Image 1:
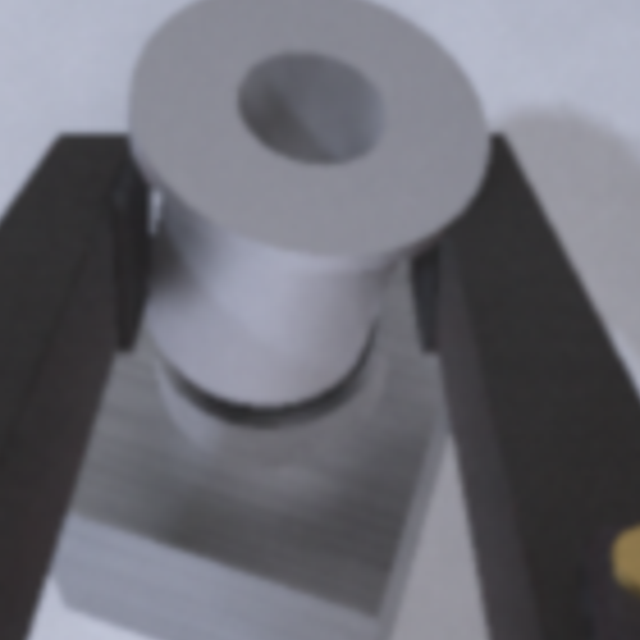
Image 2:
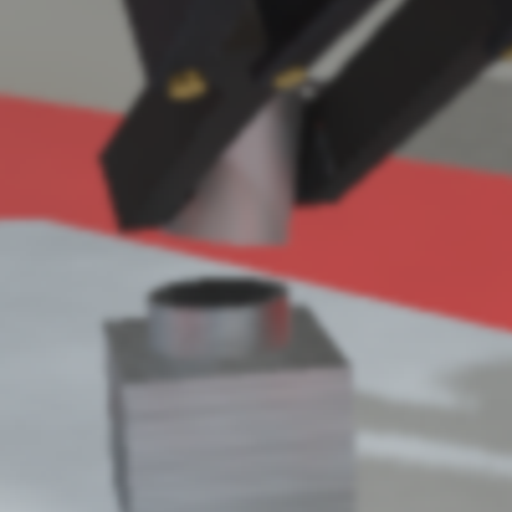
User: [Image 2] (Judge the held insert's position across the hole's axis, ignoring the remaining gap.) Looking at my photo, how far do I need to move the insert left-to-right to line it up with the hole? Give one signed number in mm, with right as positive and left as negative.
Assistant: -1.3 mm

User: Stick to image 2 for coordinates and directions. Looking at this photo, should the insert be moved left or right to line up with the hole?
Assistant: It should be moved left.

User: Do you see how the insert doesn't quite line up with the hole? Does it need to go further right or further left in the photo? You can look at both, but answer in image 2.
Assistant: It needs to go further left.

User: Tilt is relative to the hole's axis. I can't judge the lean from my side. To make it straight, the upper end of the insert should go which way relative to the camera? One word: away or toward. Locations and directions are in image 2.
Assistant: toward

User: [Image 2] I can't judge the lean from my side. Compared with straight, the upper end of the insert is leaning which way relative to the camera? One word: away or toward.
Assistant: away

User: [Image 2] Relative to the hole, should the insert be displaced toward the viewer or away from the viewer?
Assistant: Away from the viewer

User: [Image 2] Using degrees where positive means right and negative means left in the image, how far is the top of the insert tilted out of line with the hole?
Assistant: 9°

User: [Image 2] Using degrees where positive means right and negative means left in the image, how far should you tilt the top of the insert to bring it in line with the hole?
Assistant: -9°
